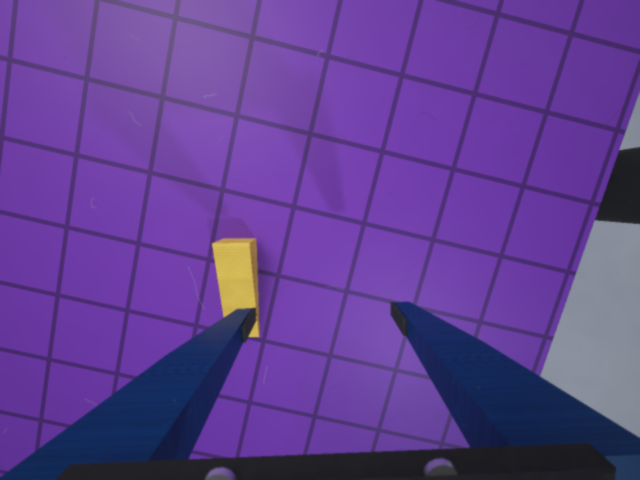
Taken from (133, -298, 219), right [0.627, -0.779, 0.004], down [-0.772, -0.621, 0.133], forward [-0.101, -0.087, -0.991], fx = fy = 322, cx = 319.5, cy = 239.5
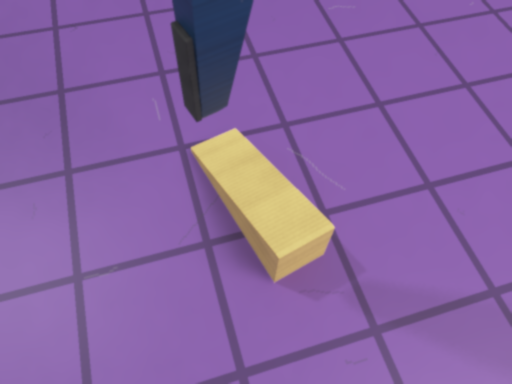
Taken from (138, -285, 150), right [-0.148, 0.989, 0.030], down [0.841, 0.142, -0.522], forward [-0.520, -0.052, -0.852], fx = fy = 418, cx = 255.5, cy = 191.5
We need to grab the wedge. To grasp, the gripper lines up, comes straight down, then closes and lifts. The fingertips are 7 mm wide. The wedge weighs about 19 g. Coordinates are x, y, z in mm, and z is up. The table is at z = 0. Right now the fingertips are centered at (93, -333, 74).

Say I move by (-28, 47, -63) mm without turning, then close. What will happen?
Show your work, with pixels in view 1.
Open fingertips: (192, 268) and (287, 264)
Their height above the table: 11 mm
Way in: clear.
The fingers overlap it by 9 mm from their tips.
Width at the pads: 22 mm
Once gripped, the pads press on it head-on.
Weight: about 19 g
Center of mass: (238, 278), 9 mm horizontally from the middle of where it's gripped
The pads can hold that.
Answer: It's held firmly, and lifts cleanly.

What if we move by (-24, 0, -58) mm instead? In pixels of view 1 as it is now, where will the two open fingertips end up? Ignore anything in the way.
(251, 309) and (346, 305)
